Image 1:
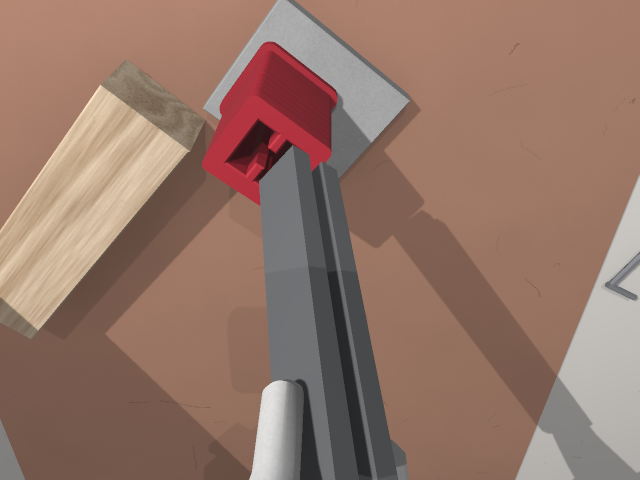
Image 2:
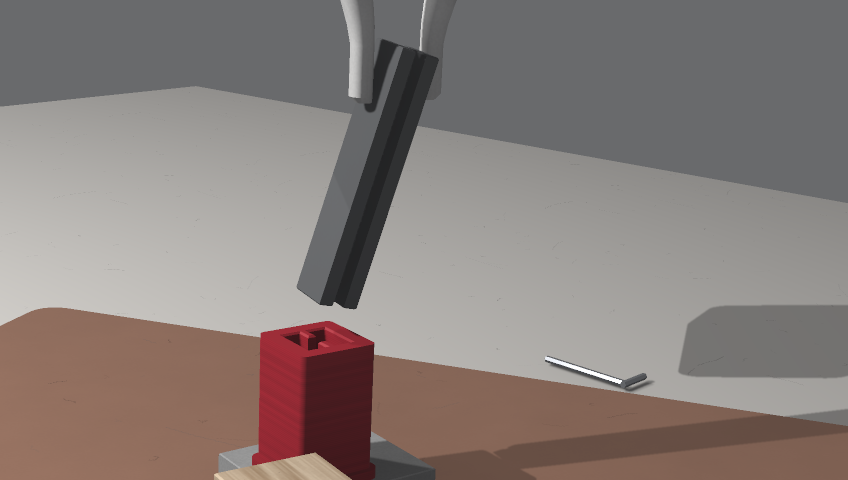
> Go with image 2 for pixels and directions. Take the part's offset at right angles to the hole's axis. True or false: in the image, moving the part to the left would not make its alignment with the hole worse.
True

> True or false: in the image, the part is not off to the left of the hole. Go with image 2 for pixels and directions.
True

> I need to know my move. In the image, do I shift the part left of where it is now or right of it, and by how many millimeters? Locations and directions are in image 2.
Left of it, 2.5 mm

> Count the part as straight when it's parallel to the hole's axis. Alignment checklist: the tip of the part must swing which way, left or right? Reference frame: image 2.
right

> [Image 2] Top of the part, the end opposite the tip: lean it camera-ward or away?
Camera-ward

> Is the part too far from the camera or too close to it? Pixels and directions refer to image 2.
Too far from the camera, by 9.3 mm.
